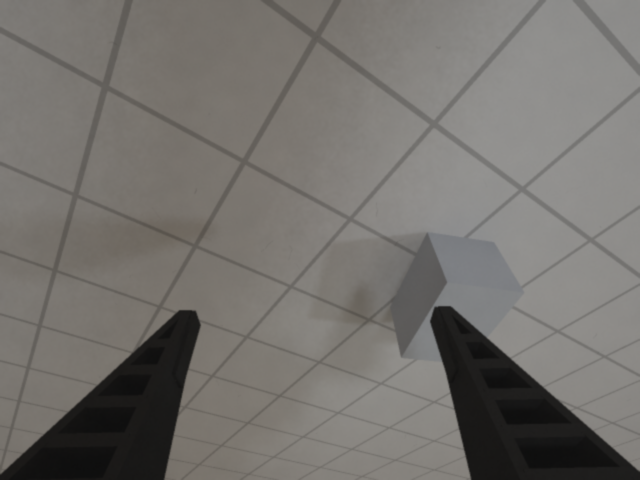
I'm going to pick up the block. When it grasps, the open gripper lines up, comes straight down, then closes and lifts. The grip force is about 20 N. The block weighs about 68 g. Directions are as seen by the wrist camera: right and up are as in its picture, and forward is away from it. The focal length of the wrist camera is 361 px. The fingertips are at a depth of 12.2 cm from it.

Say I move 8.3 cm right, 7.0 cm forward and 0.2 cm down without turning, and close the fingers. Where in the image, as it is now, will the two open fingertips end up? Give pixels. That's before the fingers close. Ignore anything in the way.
[398, 293] and [545, 291]

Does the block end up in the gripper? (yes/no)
yes

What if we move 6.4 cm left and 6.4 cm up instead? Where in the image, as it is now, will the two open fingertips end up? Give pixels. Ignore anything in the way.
[9, 128] and [244, 126]

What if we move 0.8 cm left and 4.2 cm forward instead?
[212, 297] and [386, 295]

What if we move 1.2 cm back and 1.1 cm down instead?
[185, 362] and [443, 358]
